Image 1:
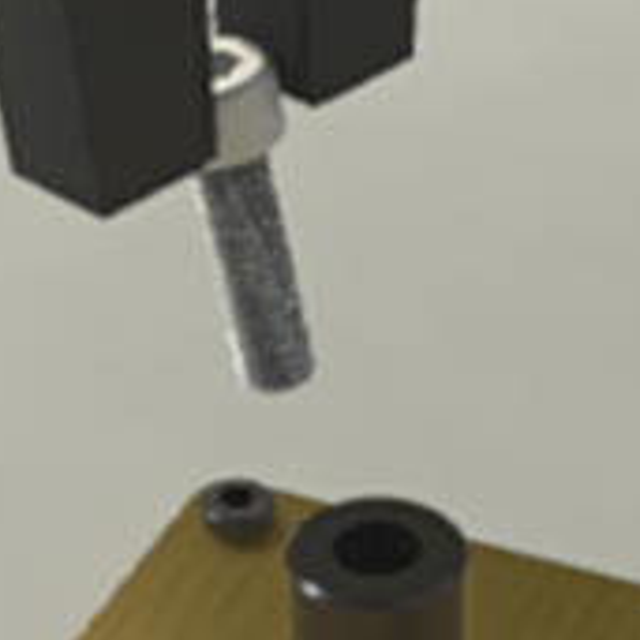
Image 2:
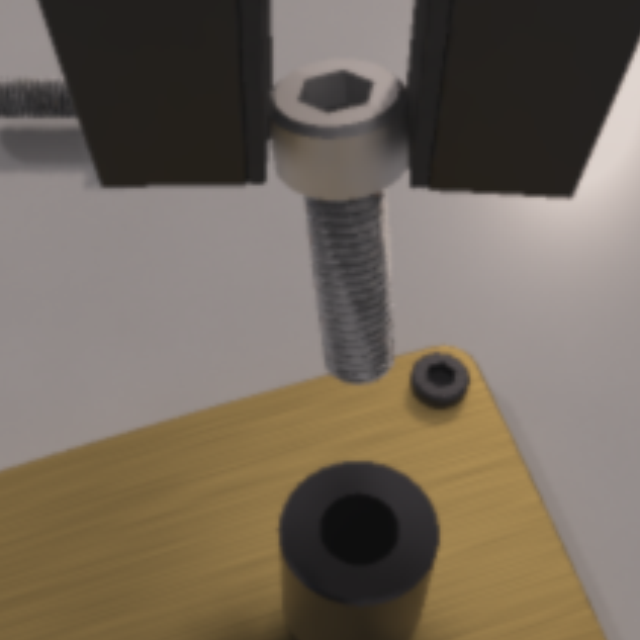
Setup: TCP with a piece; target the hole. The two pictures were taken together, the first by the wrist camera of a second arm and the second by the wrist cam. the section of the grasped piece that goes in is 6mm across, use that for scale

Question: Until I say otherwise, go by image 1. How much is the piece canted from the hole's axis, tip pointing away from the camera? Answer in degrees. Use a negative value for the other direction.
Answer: -1
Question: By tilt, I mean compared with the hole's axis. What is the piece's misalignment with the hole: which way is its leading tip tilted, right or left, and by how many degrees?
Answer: Right, 9 degrees
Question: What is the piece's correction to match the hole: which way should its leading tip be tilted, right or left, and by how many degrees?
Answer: Left, 9 degrees
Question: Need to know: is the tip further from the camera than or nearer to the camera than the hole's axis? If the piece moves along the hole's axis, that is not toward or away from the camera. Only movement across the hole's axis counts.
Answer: Further
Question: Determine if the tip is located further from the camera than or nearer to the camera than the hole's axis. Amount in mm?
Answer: 6.4 mm further
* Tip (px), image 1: (279, 374)
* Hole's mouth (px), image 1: (377, 548)
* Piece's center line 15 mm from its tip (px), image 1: (239, 205)
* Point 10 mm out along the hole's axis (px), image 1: (376, 442)
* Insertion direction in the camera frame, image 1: [0.02, 0.79, 0.61]
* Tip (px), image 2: (359, 359)
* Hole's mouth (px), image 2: (359, 528)
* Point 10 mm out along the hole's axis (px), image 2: (364, 473)
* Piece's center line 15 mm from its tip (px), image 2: (347, 221)
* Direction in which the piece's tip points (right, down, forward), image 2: [0.07, 0.51, 0.86]
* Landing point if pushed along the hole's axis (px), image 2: (353, 434)
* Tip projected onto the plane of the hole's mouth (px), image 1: (283, 500)
